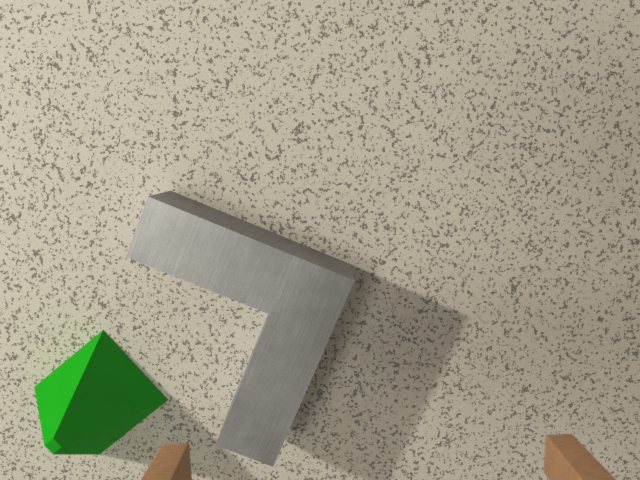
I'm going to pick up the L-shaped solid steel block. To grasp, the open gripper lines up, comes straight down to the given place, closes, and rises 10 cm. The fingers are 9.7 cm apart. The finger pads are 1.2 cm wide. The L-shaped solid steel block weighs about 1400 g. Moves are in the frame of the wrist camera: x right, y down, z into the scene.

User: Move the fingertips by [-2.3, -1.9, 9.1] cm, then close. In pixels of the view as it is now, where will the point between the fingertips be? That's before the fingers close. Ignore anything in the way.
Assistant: [298, 329]

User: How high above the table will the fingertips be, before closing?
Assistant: 3.9 cm

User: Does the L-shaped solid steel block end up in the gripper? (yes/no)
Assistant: no
